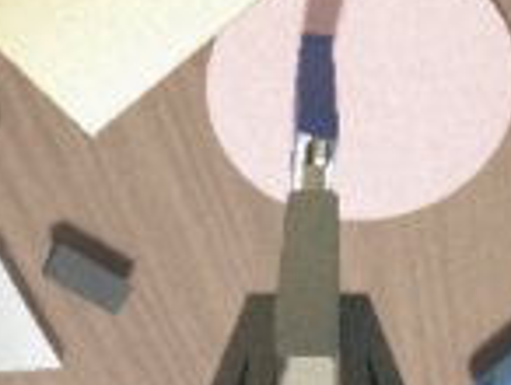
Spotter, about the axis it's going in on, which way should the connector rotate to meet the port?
Clockwise
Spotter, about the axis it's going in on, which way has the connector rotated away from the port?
Counterclockwise
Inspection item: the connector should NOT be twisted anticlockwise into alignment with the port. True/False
True
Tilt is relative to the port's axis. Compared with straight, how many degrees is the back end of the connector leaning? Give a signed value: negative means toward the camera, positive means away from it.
-2°
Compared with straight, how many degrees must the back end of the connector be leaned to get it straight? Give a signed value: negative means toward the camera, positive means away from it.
+2°
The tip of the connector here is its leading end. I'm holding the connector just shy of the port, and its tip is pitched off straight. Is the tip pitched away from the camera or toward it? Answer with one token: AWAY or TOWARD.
AWAY
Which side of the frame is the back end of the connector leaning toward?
Left
